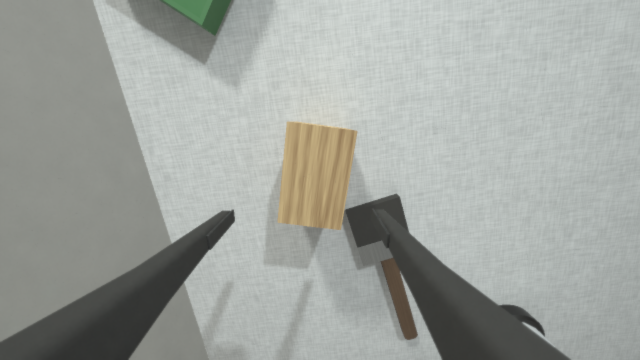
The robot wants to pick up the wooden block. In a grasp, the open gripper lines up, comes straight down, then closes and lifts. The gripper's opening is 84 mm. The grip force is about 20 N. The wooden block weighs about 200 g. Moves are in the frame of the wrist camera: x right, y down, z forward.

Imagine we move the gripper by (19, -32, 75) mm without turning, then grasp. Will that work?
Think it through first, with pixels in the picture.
Open fingertips: (284, 169) and (373, 168)
Their height above the table: 41 mm
Way in: clear.
The fingers overlap it by 39 mm from their tips.
Width at the pads: 53 mm
Once gripped, the pads press on it about 5° from head-on.
Weight: about 200 g
Center of mass: (316, 168), 1 mm horizontally from the middle of where it's gripped
The pads can hold that.
Answer: Yes
